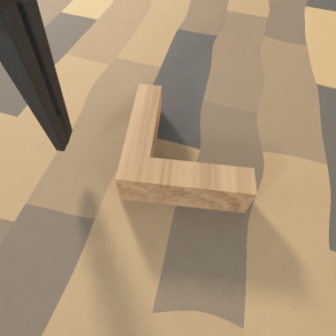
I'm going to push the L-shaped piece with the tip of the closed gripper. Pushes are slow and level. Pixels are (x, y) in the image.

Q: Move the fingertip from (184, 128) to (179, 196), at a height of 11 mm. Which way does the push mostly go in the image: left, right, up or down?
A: down

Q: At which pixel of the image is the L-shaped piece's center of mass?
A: (164, 157)

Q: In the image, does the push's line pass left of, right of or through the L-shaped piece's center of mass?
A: Right of it

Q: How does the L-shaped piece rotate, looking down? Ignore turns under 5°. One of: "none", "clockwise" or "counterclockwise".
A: clockwise
